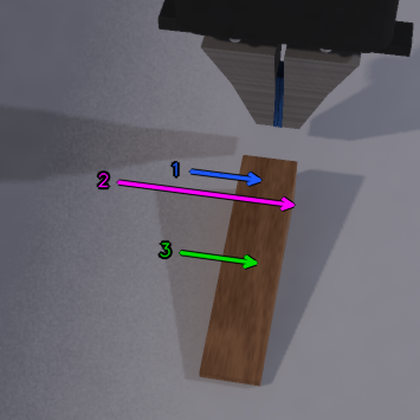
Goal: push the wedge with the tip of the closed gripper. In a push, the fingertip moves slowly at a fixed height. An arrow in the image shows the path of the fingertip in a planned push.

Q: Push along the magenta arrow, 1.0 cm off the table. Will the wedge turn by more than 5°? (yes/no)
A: yes
